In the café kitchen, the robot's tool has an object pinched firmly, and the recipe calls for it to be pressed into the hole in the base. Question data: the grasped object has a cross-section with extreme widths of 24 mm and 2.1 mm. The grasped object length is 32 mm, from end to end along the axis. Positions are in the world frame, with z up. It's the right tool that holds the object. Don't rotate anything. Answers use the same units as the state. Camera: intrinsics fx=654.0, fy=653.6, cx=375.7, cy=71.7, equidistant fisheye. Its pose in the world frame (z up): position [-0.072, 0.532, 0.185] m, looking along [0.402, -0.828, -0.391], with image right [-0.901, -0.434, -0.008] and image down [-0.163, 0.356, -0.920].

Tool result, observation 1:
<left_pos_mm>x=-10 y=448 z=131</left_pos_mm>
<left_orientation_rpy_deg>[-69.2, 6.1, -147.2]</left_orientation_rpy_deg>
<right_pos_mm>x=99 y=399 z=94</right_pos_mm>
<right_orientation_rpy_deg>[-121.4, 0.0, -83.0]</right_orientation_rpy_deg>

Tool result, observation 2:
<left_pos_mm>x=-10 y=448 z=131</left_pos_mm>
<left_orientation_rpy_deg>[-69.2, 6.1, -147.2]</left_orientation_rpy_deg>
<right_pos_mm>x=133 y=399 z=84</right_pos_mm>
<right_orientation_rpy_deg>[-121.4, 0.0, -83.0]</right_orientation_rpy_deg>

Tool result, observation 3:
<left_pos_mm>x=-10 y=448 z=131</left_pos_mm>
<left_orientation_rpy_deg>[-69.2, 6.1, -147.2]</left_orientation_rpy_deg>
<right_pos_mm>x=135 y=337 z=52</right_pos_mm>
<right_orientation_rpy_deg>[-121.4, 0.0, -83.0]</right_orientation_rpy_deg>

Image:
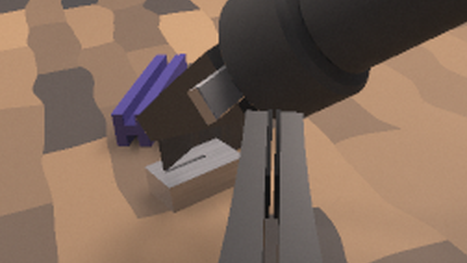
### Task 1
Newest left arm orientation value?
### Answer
[-69.2, 6.1, -147.2]
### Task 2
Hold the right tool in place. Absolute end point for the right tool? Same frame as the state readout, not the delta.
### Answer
x=135 y=337 z=52
